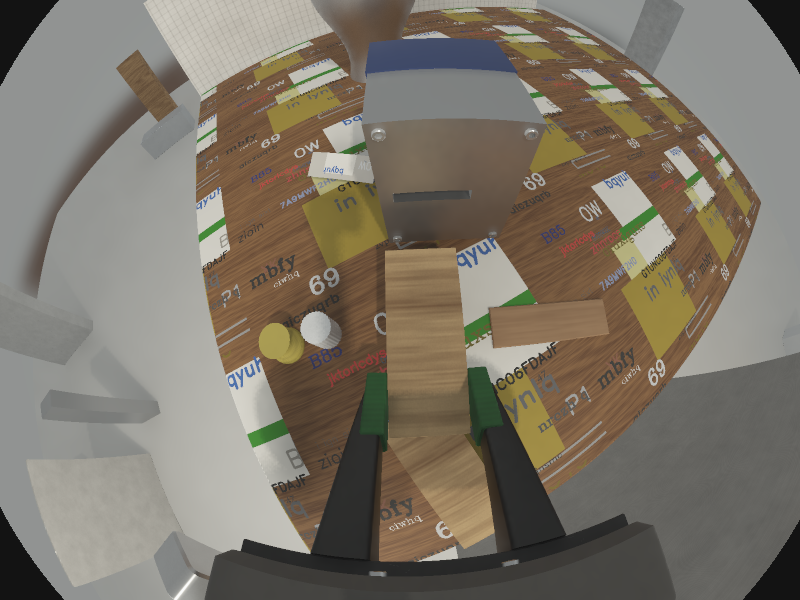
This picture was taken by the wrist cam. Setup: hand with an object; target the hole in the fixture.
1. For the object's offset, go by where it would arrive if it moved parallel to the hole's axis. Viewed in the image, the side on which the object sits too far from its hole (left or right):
Left
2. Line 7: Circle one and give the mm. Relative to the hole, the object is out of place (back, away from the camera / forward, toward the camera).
Back, away from the camera, 26.2 mm
